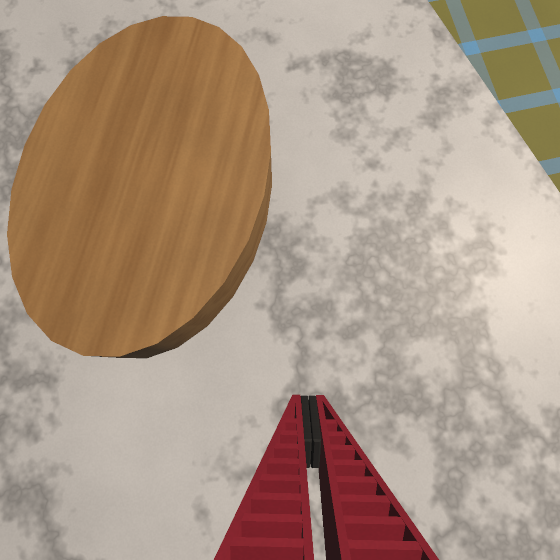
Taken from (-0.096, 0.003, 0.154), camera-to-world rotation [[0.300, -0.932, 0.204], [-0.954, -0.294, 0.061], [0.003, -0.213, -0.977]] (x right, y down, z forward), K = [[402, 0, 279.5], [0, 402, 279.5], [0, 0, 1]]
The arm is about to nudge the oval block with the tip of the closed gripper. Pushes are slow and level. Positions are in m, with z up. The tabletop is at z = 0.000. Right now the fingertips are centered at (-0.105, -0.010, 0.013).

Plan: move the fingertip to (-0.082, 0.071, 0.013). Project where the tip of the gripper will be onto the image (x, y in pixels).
(111, 274)

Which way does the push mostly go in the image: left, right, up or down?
left

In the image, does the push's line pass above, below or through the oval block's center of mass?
Below it

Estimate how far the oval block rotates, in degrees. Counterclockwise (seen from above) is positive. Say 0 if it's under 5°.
-25
